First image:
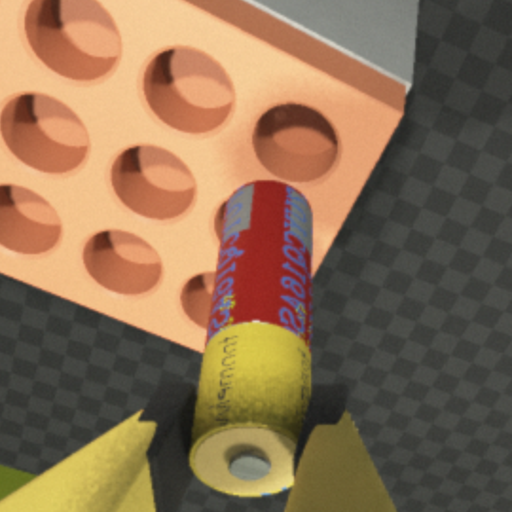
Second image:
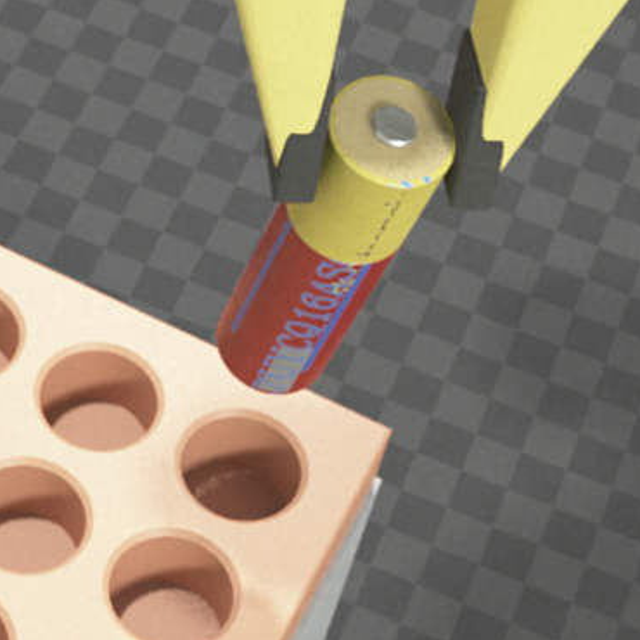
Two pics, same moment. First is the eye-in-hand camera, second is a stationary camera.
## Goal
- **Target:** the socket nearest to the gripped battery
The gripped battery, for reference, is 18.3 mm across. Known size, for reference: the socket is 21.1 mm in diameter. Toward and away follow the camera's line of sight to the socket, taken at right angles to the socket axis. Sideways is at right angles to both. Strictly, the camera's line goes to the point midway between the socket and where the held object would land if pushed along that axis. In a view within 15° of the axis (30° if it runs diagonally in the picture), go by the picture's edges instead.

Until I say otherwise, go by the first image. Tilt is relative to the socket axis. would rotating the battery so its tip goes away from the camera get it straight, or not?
yes
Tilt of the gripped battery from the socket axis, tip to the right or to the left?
left
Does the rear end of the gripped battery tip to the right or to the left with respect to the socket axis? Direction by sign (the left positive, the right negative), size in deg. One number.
-8
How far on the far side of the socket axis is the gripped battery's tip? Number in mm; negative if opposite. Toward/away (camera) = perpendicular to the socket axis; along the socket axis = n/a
-0.9
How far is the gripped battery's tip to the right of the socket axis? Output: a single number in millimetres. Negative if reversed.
-0.5
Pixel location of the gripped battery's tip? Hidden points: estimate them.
[269, 215]
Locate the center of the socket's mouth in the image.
[294, 146]
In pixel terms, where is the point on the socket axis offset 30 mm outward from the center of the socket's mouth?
[274, 205]
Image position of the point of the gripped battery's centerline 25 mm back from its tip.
[263, 292]
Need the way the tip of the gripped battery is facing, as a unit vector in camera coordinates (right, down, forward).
[-0.09, -0.67, 0.73]
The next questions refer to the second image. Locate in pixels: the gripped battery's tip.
[270, 345]
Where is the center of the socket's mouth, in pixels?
[241, 465]
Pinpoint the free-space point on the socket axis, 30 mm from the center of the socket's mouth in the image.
[266, 370]
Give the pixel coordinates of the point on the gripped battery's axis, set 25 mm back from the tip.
[313, 270]
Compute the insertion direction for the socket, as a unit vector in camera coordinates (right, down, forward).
[-0.02, 0.58, 0.81]
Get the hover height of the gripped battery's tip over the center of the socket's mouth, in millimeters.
36.0
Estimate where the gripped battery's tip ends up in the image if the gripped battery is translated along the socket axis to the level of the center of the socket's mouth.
[240, 460]
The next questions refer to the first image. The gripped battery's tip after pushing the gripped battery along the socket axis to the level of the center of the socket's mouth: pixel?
[293, 142]
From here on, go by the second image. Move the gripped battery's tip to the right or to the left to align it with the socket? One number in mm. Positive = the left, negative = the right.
-0.4
